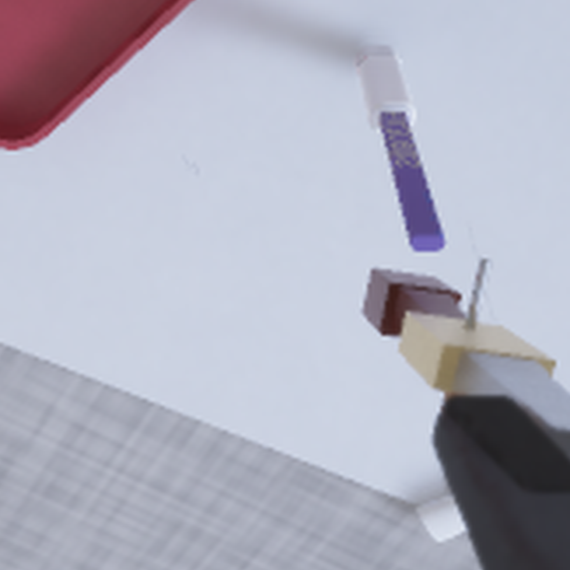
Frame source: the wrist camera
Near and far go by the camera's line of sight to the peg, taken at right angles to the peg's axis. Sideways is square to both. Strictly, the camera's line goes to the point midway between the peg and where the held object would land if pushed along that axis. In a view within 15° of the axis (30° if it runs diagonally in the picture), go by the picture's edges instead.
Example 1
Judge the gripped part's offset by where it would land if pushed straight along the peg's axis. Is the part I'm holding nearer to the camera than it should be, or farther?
It's farther than it should be.
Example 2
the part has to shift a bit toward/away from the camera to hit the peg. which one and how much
toward, 6.6 mm
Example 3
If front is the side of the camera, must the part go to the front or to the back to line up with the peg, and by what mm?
To the front, 6.6 mm.
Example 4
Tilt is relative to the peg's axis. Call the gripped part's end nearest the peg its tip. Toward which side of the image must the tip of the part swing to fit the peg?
Right
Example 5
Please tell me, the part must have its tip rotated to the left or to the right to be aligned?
To the right.
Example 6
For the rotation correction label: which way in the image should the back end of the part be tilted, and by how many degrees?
Left, 9°
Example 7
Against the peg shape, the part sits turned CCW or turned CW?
CW
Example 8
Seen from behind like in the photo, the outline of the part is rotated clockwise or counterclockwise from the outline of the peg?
clockwise
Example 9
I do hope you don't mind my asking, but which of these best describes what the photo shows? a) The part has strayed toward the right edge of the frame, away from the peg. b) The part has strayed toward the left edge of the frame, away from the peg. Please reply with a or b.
b
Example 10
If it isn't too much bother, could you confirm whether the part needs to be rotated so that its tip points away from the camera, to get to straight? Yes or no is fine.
No
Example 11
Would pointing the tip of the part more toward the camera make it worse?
No
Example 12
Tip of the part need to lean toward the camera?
Yes
